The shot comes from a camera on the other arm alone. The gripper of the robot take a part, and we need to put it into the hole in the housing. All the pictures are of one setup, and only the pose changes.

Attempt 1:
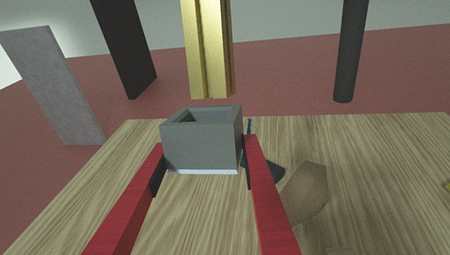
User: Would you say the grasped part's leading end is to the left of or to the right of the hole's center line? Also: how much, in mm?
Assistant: Right, 6 mm
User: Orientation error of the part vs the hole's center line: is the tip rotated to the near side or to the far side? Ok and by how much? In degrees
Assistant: Near side, 4 degrees
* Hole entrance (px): (204, 113)

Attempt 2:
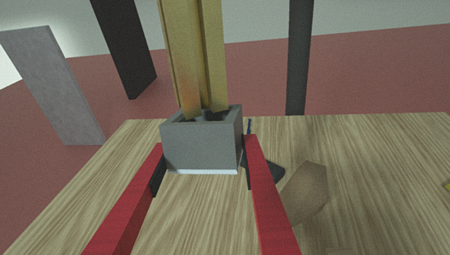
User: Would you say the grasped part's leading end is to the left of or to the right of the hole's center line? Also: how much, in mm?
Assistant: Left, 1 mm
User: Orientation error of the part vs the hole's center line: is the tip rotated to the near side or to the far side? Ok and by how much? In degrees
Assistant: Far side, 14 degrees
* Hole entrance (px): (204, 113)

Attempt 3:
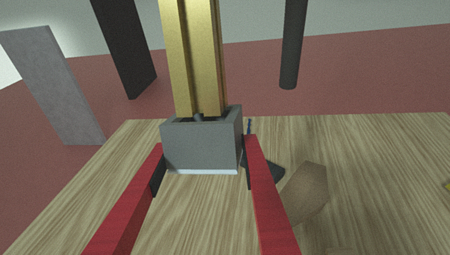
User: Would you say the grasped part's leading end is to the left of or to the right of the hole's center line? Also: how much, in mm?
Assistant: 0 mm
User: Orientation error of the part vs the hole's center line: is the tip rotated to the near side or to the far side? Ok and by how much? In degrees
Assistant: 0 degrees
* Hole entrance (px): (204, 113)

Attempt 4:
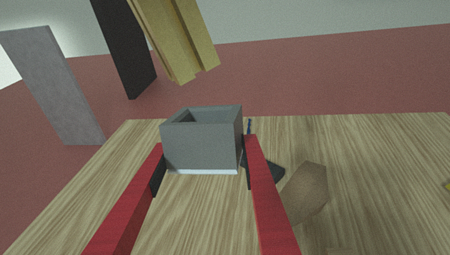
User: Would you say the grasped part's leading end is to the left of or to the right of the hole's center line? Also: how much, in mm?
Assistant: Left, 3 mm
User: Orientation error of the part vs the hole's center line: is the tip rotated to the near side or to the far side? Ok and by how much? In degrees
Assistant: Far side, 10 degrees
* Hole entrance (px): (204, 113)

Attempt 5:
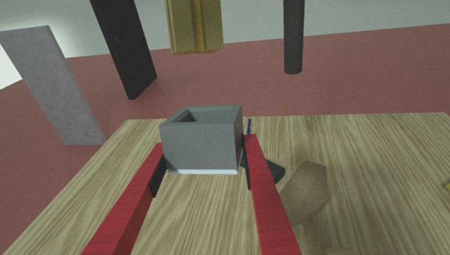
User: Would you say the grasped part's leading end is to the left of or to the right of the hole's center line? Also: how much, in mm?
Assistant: 0 mm
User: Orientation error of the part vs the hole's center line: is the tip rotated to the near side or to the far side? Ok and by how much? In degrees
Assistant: Near side, 5 degrees
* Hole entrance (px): (204, 113)

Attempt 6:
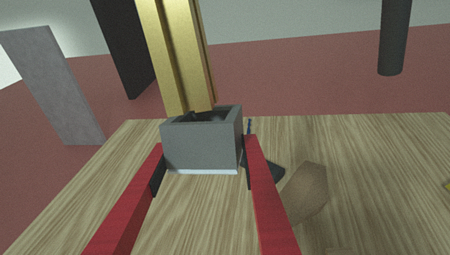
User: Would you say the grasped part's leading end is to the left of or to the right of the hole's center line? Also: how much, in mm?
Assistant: Left, 4 mm
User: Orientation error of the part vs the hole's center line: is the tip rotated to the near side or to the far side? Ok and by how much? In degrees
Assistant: Near side, 2 degrees
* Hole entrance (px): (204, 113)
